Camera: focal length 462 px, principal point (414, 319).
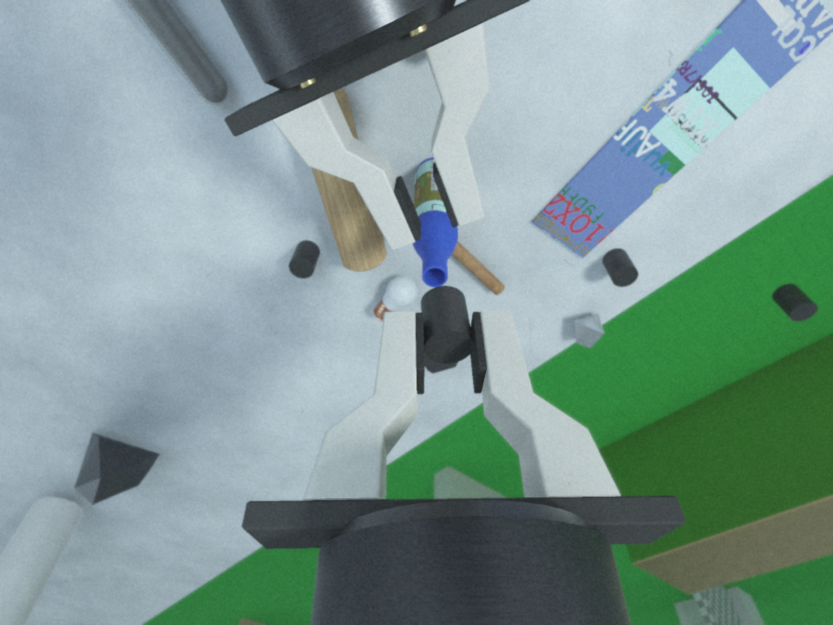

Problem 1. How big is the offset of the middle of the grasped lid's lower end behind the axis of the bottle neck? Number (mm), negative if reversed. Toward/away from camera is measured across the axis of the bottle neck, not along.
-9.0

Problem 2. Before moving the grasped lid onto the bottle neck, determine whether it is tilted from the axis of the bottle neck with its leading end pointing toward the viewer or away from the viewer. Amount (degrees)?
Toward, 6 degrees

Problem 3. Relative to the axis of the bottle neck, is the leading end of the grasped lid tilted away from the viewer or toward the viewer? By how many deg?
Toward, 6 degrees

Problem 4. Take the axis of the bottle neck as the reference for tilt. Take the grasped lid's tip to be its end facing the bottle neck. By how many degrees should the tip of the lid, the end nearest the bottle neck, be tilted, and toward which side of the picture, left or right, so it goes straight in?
4° to the right
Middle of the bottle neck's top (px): (434, 277)
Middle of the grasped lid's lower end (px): (443, 302)
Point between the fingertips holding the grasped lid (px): (446, 325)
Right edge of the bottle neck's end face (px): (447, 276)
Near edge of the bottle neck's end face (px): (434, 266)
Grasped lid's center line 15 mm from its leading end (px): (447, 335)
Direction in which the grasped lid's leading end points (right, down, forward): [-0.05, -0.71, 0.70]
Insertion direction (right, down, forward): [0.03, -0.64, 0.77]

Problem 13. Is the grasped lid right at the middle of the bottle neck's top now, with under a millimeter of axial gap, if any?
No
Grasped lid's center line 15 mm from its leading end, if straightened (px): (443, 332)
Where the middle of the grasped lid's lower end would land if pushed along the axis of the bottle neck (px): (441, 257)
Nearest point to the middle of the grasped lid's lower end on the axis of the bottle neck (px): (435, 323)
